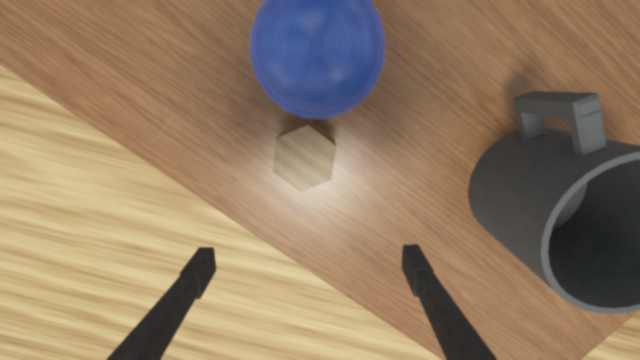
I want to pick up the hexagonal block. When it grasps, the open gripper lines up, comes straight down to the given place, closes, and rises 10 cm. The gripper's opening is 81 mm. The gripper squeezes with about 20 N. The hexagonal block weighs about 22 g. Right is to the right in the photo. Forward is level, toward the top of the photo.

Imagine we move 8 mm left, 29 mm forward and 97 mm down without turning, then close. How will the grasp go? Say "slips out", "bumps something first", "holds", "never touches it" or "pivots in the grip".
holds

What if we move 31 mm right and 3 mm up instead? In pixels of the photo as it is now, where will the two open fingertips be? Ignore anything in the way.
(286, 262) and (476, 260)

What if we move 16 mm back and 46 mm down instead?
(242, 244) and (381, 242)

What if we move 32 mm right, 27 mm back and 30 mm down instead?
(295, 276) and (444, 274)

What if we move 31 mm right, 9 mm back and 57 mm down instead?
(297, 225) and (430, 223)
